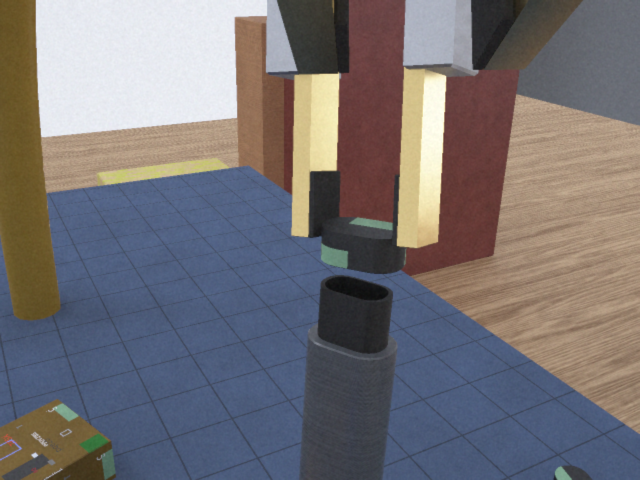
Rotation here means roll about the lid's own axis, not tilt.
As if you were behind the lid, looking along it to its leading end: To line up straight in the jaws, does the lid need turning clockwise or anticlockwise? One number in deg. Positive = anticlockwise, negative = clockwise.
-5
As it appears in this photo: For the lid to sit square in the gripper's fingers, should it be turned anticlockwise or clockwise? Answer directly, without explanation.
clockwise
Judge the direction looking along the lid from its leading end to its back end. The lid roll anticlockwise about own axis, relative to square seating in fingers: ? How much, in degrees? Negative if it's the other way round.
-5
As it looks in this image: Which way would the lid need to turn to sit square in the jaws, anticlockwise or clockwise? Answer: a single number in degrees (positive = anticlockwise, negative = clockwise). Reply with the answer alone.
-5
